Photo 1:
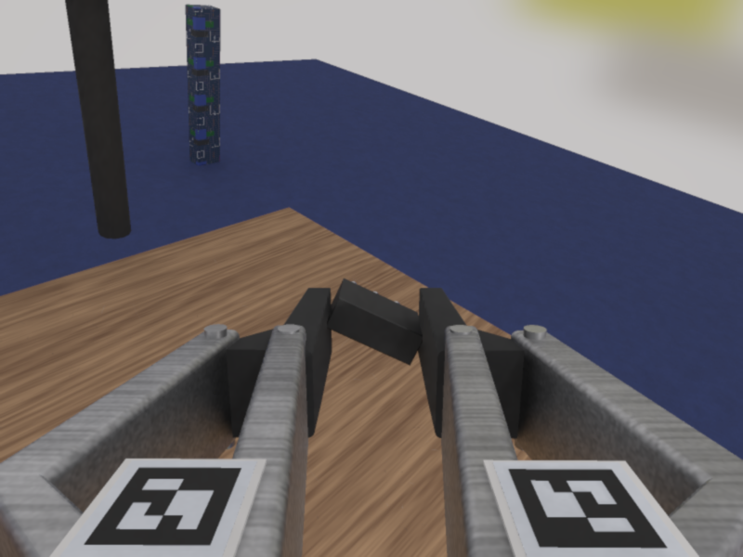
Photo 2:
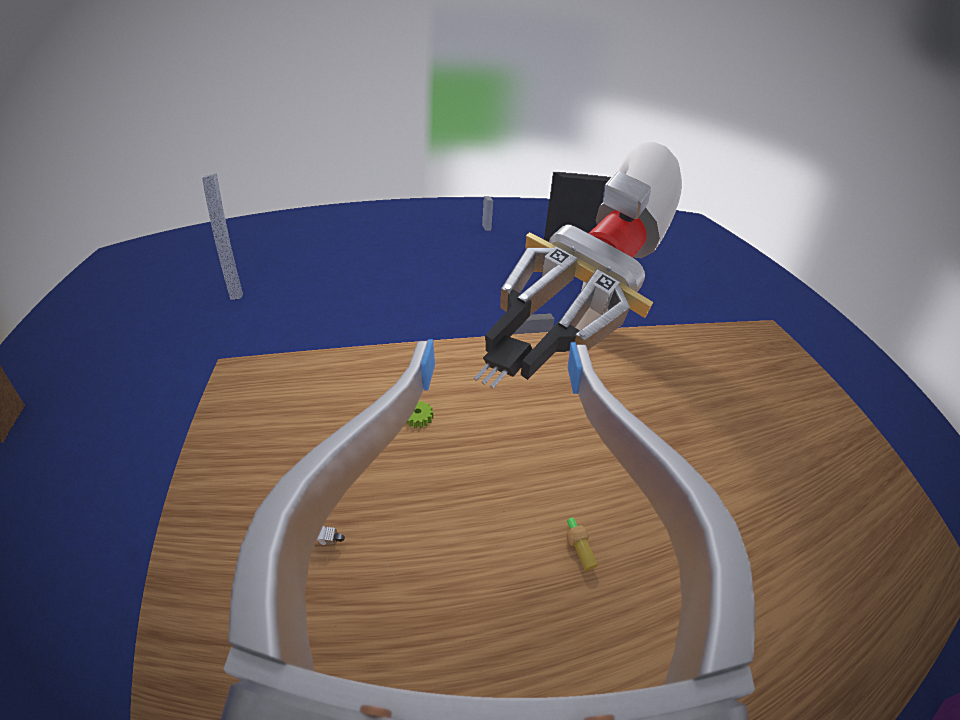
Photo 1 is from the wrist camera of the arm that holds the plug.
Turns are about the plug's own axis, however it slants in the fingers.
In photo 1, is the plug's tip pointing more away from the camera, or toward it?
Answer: Away
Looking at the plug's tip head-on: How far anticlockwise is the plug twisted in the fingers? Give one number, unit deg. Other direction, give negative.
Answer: 26
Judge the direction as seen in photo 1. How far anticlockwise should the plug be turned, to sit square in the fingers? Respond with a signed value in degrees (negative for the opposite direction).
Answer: 26
